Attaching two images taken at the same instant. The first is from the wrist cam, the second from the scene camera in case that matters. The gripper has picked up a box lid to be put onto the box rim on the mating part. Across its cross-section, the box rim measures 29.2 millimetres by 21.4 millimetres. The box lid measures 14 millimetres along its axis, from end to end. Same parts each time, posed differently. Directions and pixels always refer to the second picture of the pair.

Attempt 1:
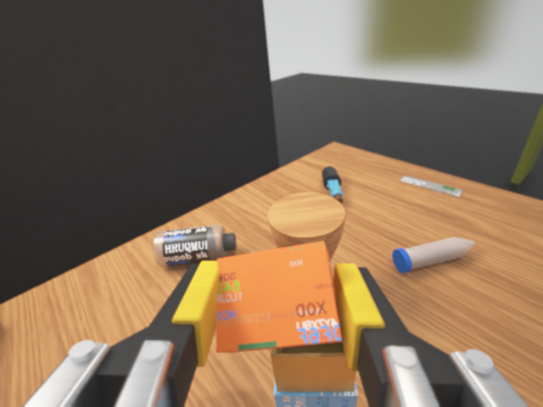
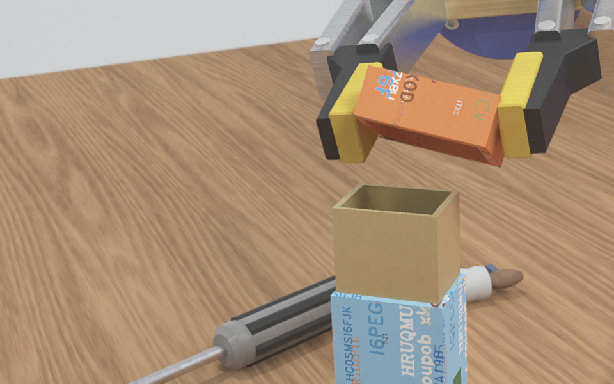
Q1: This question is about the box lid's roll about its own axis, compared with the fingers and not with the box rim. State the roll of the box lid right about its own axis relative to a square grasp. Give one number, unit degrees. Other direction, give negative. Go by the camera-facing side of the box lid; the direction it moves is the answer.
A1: 6
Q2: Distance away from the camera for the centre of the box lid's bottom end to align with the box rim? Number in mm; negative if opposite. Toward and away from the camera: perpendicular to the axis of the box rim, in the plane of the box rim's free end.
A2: 2.1
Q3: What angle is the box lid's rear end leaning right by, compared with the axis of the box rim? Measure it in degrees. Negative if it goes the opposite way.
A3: 18
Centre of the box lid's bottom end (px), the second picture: (428, 142)

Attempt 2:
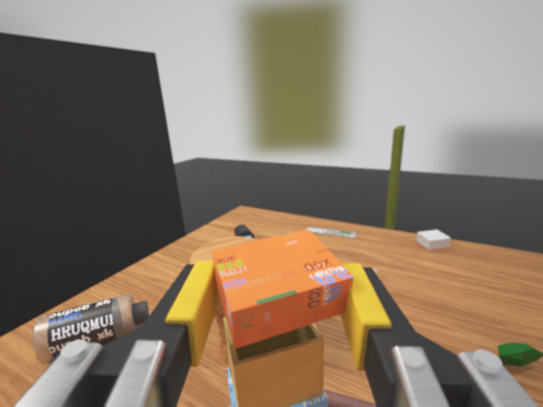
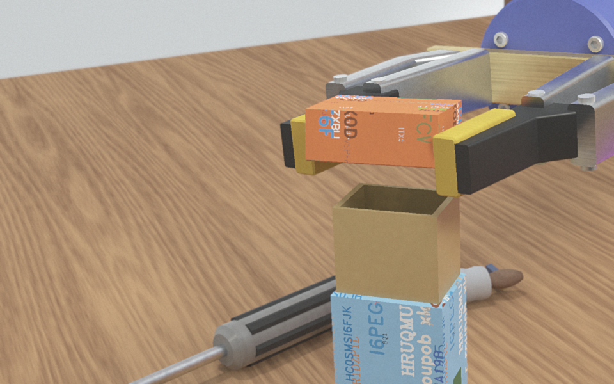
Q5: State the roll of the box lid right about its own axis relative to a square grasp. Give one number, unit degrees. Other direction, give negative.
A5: 22
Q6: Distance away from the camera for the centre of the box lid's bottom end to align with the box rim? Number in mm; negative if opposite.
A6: -1.4
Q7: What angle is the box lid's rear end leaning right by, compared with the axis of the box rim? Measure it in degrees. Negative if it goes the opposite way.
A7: 2
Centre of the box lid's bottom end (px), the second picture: (384, 155)

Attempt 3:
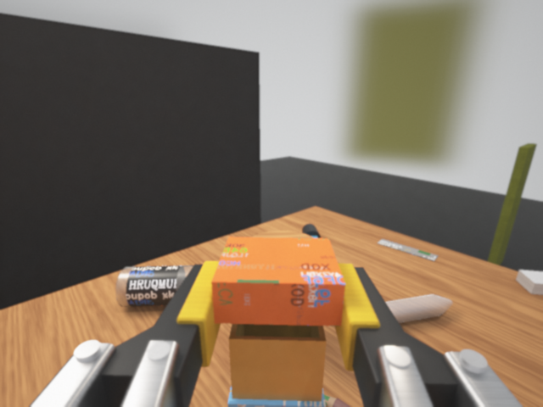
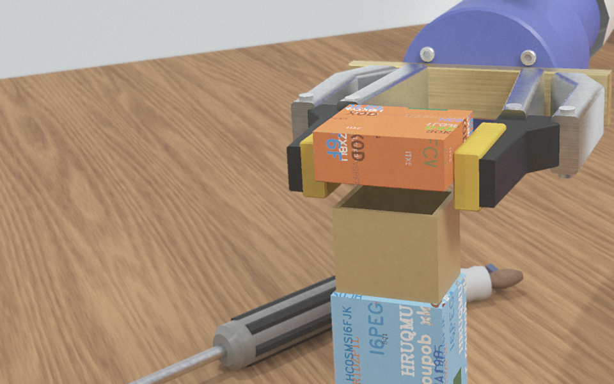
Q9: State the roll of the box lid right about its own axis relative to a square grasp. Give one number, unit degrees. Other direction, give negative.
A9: 0
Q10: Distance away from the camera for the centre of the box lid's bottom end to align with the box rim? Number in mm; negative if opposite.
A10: 0.0
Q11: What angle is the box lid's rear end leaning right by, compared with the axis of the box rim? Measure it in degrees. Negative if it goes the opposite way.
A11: 0
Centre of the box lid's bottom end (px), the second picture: (395, 170)

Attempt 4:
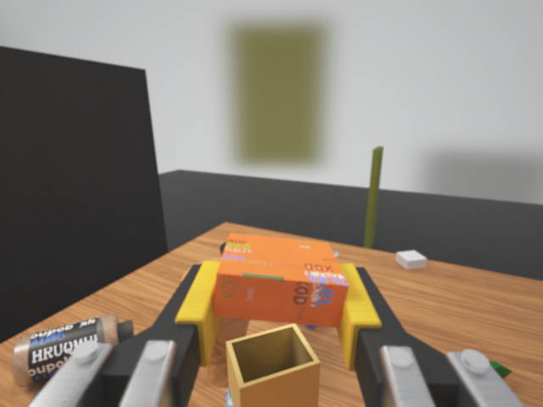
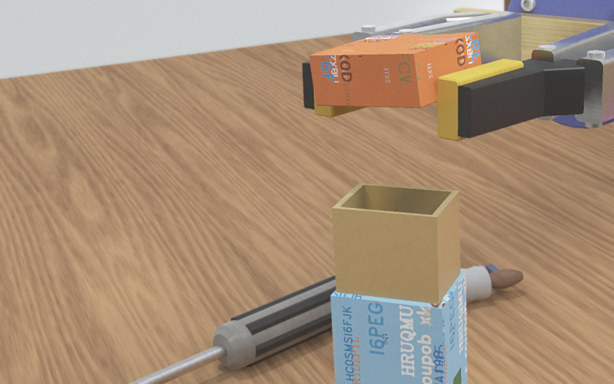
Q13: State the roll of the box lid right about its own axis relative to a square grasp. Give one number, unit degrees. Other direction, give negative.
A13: 2
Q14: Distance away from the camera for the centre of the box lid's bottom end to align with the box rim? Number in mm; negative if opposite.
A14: -5.0
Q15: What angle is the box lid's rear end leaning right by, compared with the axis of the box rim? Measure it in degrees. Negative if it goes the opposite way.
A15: -6
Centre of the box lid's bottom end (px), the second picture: (399, 95)

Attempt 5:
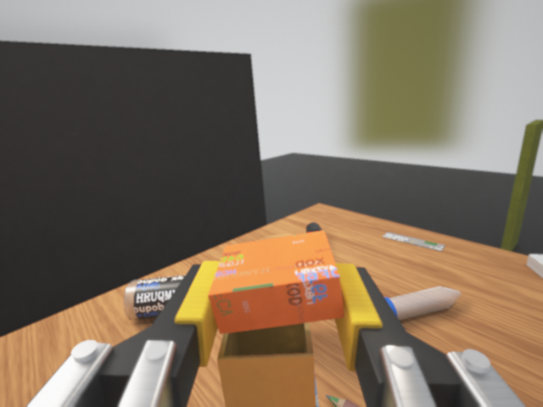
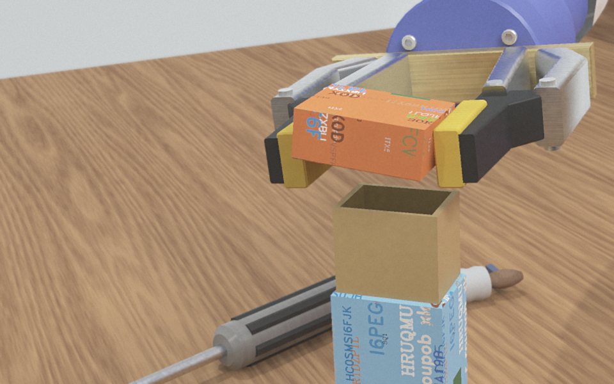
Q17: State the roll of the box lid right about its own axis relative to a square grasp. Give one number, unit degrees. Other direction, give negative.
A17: 0
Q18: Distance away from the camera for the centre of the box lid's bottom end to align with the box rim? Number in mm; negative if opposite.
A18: -0.3
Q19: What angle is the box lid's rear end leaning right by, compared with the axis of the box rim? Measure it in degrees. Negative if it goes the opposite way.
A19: 6
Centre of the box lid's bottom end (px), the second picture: (372, 154)

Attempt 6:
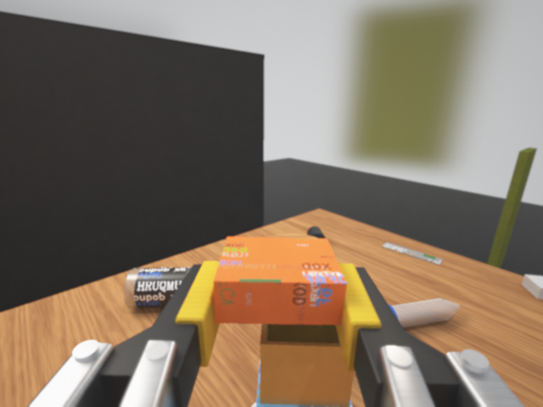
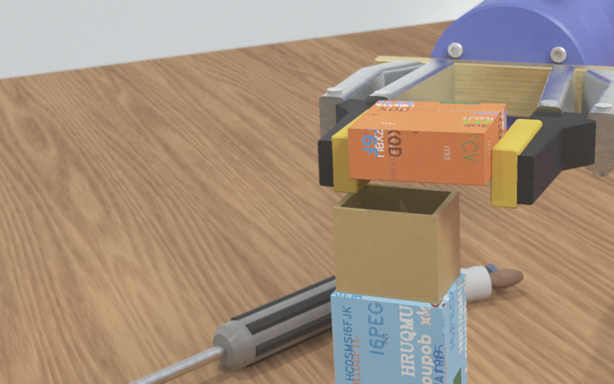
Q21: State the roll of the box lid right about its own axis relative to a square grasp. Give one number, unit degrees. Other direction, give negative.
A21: 2
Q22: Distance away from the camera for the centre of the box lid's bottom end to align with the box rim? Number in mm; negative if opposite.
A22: 2.9
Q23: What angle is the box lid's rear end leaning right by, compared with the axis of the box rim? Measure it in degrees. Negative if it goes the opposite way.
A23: -1
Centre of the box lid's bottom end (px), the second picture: (430, 166)
